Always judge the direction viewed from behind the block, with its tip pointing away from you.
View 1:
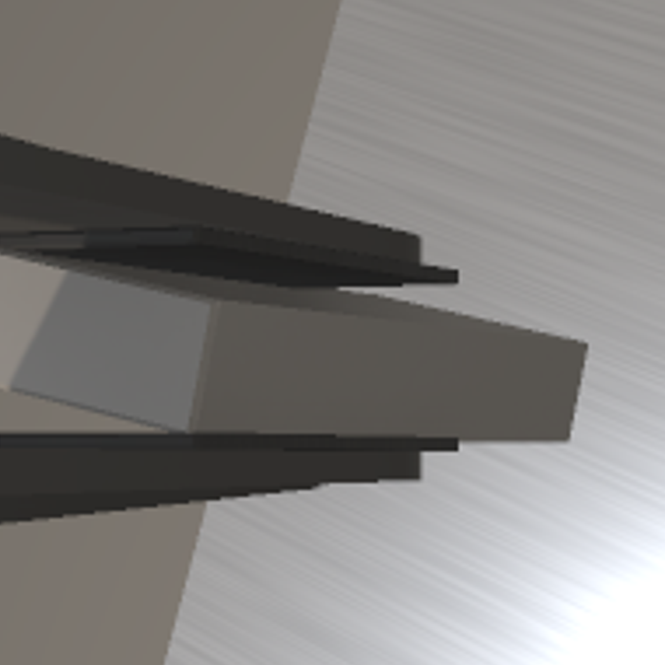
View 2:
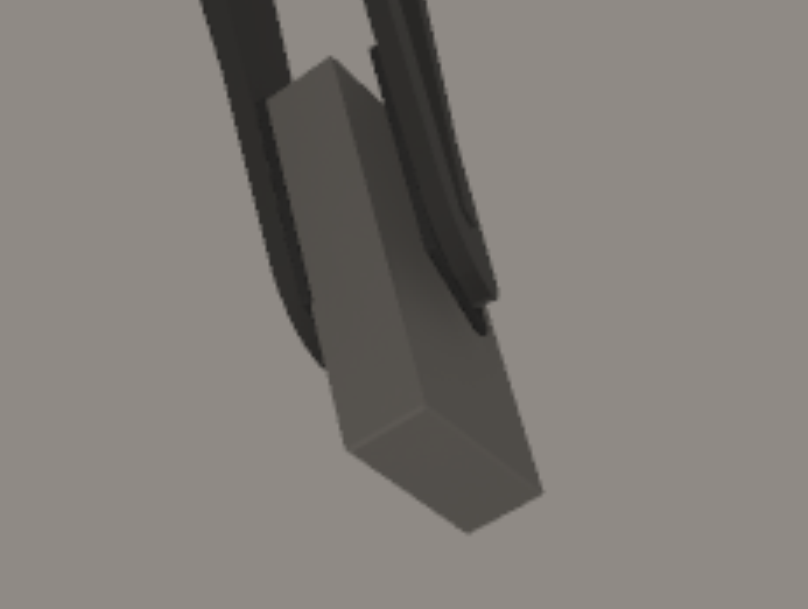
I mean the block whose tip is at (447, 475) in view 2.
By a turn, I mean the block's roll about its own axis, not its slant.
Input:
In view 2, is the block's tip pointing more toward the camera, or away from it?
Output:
toward
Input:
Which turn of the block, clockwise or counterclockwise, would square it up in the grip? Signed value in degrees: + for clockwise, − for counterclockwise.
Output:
-13
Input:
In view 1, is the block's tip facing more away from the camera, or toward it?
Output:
away
